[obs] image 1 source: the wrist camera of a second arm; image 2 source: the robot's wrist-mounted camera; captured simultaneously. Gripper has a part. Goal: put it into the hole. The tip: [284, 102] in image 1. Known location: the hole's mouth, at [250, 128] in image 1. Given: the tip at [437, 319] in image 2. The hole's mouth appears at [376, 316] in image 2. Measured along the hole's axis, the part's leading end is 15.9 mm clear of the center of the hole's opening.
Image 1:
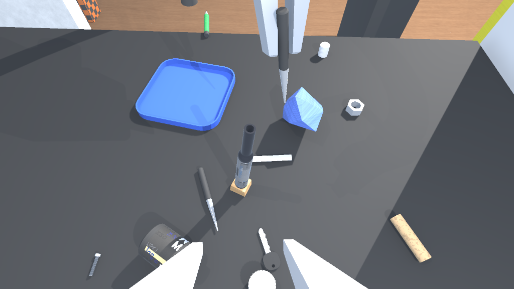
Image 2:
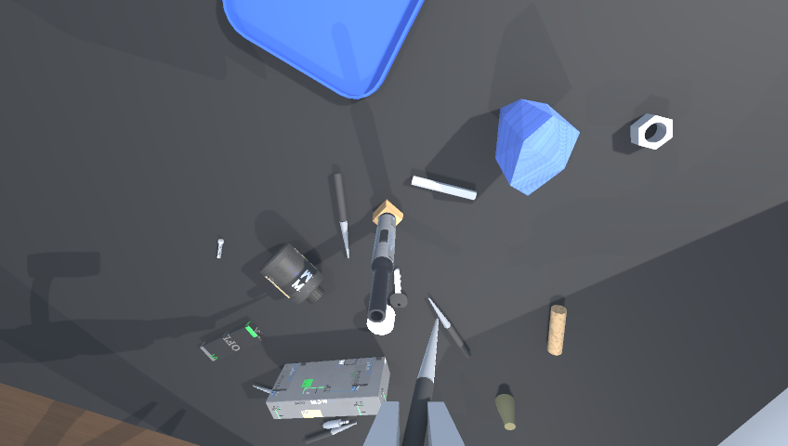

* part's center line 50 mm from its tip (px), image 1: [283, 63]
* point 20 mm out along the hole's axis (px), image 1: [252, 116]
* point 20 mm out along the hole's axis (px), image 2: [374, 339]
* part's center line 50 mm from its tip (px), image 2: [423, 390]
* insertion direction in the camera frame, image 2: [0.03, -0.47, 0.88]
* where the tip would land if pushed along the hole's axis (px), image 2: [435, 301]
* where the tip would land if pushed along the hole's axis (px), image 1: [281, 112]

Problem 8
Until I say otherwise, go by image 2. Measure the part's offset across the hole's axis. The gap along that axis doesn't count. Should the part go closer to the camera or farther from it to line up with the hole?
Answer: Farther

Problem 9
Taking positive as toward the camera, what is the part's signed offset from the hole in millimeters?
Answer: +13 mm

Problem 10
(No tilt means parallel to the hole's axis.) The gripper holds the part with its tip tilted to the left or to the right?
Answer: The tip is tilted to the right.

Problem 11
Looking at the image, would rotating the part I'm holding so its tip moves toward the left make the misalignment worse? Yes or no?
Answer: No

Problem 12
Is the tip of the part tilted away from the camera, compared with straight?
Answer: Yes

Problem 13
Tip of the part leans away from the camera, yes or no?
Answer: Yes

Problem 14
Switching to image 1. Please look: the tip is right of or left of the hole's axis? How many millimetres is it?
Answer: right, 27 mm

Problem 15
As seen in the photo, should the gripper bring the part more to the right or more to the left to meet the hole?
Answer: It should bring it more to the left.
